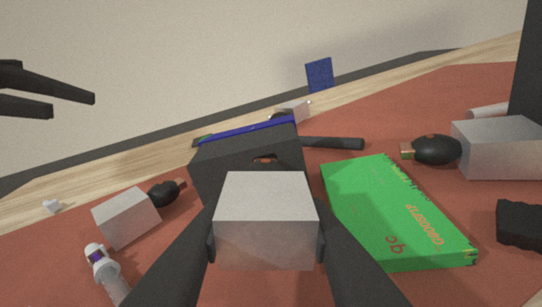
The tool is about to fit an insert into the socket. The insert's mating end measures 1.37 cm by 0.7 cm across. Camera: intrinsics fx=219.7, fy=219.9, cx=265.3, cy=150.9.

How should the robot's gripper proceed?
Roll the insert 14.4° counterclockwise, as seen from its back end. Then push it straight in.

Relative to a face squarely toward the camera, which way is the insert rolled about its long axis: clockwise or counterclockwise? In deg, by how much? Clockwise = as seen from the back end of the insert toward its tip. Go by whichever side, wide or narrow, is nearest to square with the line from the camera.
0.0°

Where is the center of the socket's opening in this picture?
(265,161)

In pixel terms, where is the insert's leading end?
(265,163)

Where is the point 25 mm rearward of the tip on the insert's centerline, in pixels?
(265,186)

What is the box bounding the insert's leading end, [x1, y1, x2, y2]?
[254, 158, 276, 168]

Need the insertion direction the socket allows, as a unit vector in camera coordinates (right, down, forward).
[0.00, -0.40, 0.92]

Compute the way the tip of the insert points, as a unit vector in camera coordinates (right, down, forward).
[0.00, -0.40, 0.92]

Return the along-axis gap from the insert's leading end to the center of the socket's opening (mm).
2.3 mm

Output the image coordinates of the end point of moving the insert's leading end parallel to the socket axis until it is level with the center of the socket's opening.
(265,161)
